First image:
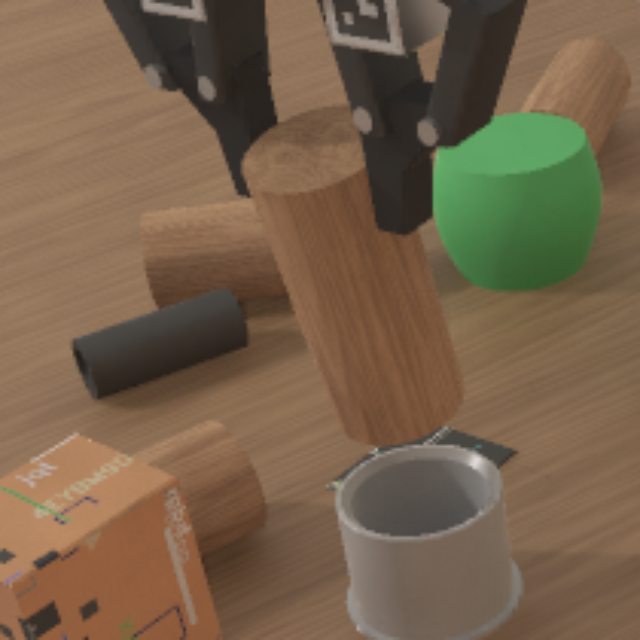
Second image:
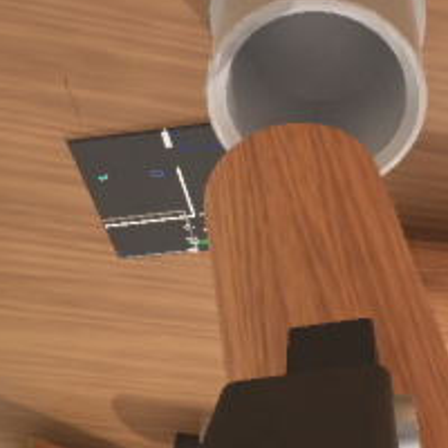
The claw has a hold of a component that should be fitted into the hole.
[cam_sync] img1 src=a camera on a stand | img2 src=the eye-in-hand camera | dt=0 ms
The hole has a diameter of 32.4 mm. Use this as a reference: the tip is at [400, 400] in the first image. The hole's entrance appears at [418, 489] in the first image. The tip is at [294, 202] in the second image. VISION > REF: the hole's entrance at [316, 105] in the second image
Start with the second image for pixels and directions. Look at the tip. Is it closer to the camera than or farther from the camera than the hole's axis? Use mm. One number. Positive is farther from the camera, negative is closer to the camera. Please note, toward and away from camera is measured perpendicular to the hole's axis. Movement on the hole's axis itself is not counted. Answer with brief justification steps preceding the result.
The second image: tip at [294, 202], hole at [316, 105]
The first image: tip at [400, 400], hole at [418, 489]
Let g be the gap along the axis, d the offset away from the second image's camera, and s the offset to the right in the second image
s ≈ -3.2 mm
In the second image it looks 15.6 mm out along the axis: 0.52 g + 0.85 d + 0.02 s = 15.6
In the first image it looks 20.3 mm out along the axis: 0.83 g + 0.46 d - 0.31 s = 20.3
Solving: g = 19.7 mm, d = 6.3 mm
=> 6.3

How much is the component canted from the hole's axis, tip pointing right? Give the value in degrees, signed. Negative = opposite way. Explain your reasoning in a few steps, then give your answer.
Tip at [294, 202]
20 mm back along its center line: [314, 282]
If it were straight, that would be at [290, 284]
The difference has a component of 24.1 px right
At about 6.64 px/mm, that's 24.1 / 6.64 = 3.6 mm
Its tail end leans asin(3.6 / 20) = 10° that way, so its tip points left
=> -10

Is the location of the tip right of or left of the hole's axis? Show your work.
Tip at [294, 202], hole at [316, 105]
Gap along the axis ≈ 19.6 mm
Pushed straight in, it lands at [297, 135]
Its miss has a component of 17.9 px left
Scale that way ≈ 5.58 px/mm
Offset = 17.9 / 5.58 = 3.2 mm
=> left

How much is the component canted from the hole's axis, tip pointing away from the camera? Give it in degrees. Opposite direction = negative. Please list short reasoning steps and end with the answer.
Tip at [294, 202]
20 mm back along its center line: [314, 282]
If it were straight, that would be at [290, 284]
The difference has a component of 2.1 px closer to the camera
At about 4.85 px/mm, that's 2.1 / 4.85 = 0.4 mm
Its tail end leans asin(0.4 / 20) = 1° that way, so its tip points farther from the camera
=> 1
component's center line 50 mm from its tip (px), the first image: [335, 209]
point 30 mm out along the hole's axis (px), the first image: [400, 375]
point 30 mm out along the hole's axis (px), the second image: [314, 211]
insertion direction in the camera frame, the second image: [-0.02, -0.75, 0.67]
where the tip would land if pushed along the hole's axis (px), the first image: [411, 473]

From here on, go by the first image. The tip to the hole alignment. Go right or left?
right

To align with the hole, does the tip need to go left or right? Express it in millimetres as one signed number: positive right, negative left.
1.0
